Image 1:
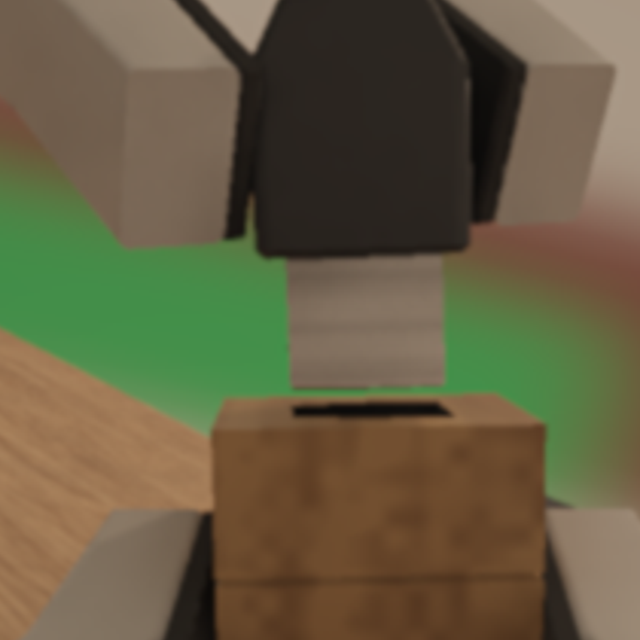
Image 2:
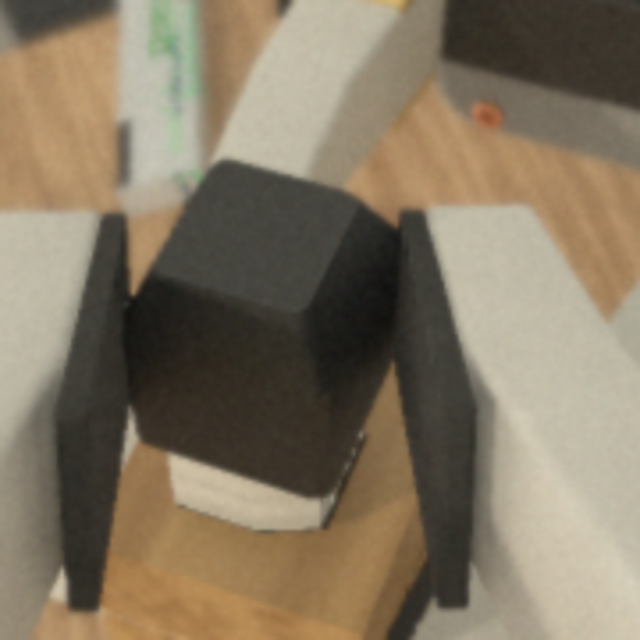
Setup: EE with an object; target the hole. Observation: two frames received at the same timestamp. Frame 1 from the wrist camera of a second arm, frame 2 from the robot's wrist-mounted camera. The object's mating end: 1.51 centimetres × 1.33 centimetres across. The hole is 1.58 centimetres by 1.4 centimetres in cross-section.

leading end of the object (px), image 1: [364, 382]
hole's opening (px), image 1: [369, 409]
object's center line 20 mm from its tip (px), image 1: [356, 155]
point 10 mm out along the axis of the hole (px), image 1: [368, 297]
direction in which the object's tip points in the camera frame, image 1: [0.03, 0.98, 0.20]
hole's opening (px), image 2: [278, 460]
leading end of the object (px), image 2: [274, 461]
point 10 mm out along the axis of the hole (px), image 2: [272, 398]
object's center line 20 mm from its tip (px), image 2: [265, 330]
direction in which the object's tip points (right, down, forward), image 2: [0.05, 0.61, 0.79]
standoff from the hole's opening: 2 mm
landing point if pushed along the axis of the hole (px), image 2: [276, 474]
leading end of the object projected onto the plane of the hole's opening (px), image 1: [364, 407]
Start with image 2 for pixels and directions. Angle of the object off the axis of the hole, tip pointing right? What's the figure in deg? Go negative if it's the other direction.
-1
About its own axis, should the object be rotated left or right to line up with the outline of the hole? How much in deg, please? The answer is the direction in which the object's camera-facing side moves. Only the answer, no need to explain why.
1° right
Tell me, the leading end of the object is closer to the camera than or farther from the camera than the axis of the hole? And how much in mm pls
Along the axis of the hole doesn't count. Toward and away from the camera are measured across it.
2 mm closer
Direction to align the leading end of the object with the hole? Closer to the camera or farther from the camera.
farther
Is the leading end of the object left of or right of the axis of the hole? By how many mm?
0 mm
